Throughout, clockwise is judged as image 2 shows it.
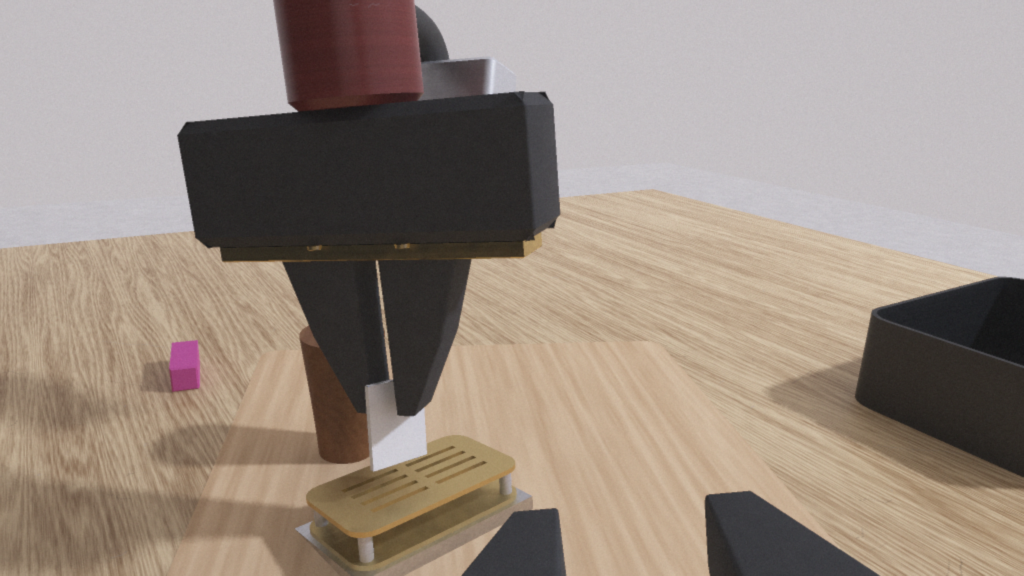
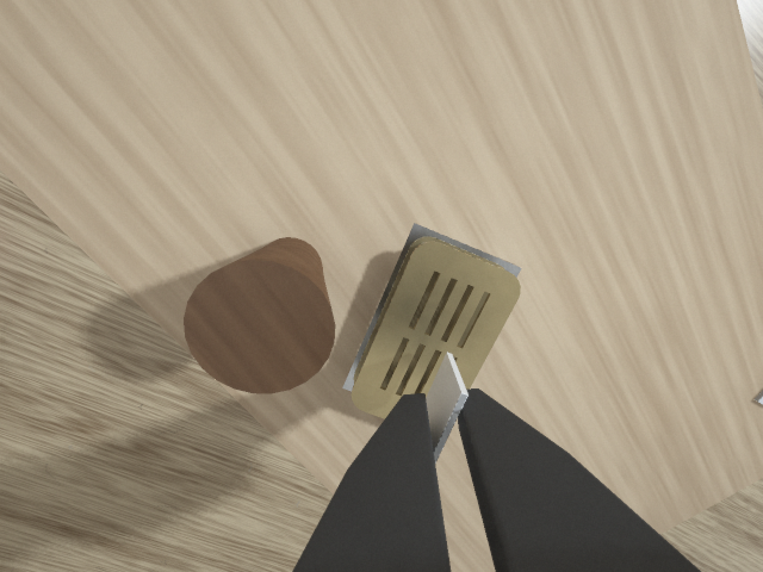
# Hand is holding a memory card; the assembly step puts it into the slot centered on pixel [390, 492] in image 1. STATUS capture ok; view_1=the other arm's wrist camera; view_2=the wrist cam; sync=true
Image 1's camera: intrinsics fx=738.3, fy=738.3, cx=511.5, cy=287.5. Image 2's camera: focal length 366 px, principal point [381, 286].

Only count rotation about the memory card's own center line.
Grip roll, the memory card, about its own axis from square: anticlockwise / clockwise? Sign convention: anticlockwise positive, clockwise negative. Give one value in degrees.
-28.2
